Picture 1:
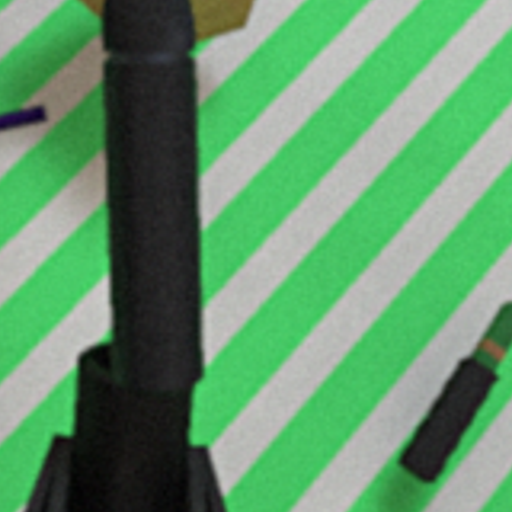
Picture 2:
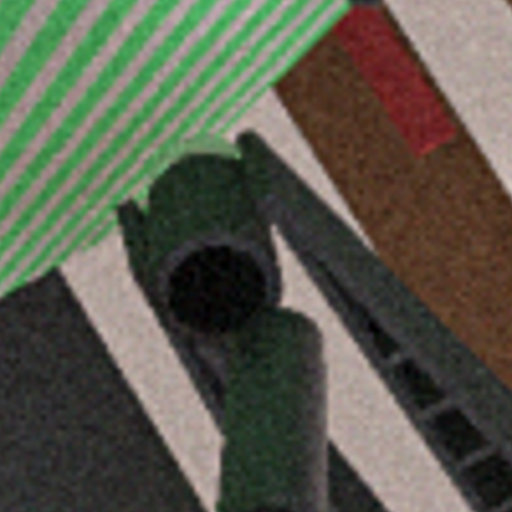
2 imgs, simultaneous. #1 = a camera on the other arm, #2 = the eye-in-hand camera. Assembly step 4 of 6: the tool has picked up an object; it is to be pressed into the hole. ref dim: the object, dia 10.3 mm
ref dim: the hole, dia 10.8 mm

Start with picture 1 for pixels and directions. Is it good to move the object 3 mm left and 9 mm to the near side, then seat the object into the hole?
No. That move goes the wrong way. Swing the object's back end 5.9° right and 3.2° to the near side, pivoting on its leading end. Shift the object 3 mm left and 9 mm to the far side. Then push it straight in.
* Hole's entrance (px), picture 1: [136, 359]
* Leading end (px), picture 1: [158, 384]
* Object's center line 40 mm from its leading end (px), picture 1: [148, 22]
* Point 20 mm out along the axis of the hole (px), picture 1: [149, 196]
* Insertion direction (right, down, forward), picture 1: [-0.07, 0.98, 0.16]
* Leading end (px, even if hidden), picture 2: [278, 344]
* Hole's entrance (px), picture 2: [217, 290]
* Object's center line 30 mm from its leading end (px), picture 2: [272, 501]
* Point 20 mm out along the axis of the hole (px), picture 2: [230, 384]
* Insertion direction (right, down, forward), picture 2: [-0.07, -0.39, 0.92]
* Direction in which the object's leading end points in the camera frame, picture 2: [0.04, -0.39, 0.92]
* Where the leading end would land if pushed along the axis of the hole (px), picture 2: [278, 341]
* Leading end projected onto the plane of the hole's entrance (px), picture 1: [157, 390]
